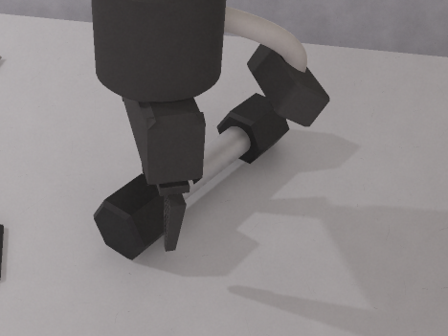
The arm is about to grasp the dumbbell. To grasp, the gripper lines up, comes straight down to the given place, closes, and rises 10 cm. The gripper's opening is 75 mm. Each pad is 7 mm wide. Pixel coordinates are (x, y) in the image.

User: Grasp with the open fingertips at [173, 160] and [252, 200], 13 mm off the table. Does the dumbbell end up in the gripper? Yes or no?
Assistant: Yes
